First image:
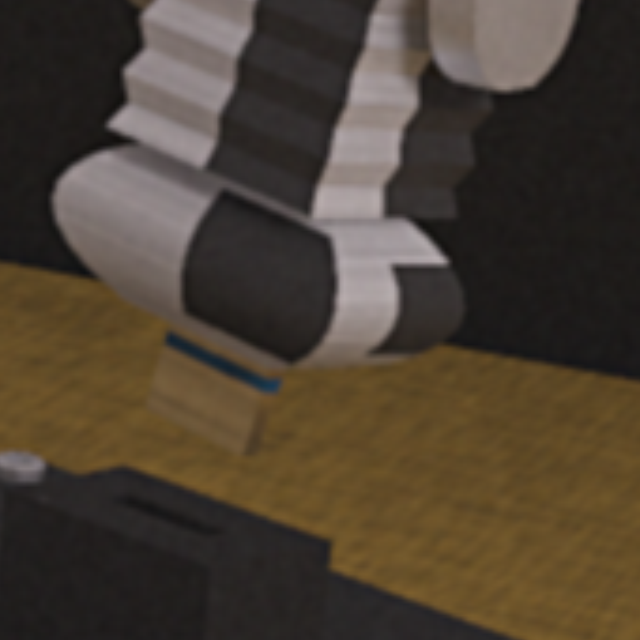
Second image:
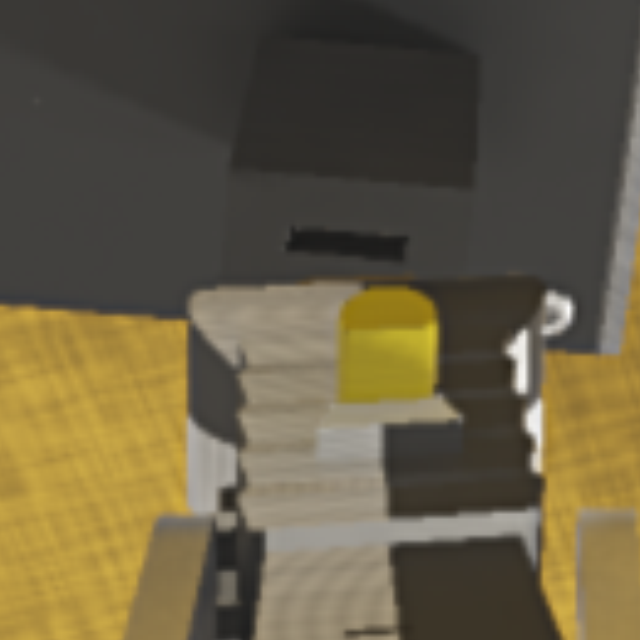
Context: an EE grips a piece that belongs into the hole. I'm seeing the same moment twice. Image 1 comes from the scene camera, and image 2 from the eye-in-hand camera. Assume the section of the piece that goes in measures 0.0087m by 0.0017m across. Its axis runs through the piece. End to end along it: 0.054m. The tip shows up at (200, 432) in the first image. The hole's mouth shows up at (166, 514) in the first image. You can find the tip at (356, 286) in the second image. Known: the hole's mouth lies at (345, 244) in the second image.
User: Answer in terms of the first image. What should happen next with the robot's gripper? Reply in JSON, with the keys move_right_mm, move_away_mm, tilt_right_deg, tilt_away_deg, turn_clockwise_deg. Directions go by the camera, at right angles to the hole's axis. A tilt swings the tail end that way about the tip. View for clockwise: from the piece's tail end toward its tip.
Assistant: {"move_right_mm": -1.7, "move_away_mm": 0.0, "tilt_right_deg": -11, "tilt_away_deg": -1, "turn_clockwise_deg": 4}
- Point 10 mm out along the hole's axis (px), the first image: (180, 374)
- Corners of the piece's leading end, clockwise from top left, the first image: (146, 409), (161, 409), (254, 455), (239, 456)
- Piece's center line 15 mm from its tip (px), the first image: (264, 226)
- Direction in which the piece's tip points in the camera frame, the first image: [-0.23, 0.94, 0.25]
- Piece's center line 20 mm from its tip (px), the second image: (373, 456)
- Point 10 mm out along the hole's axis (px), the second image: (333, 334)
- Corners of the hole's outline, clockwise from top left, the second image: (287, 228), (405, 238), (403, 261), (285, 251)
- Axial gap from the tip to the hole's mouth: 6 mm
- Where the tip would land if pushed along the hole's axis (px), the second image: (362, 234)
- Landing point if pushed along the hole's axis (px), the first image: (191, 517)
